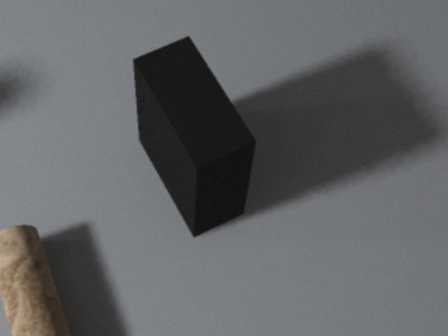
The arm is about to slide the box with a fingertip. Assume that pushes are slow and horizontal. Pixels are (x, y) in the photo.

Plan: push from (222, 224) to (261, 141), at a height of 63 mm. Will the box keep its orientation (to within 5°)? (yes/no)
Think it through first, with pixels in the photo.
In the photo, it goes mostly up.
The center of mass is at (191, 140). Projected to the push's height, it's at (191, 126).
The push's line passes right of the center of mass.
Pushing up, right of the center of mass, turns it counterclockwise.
Answer: no
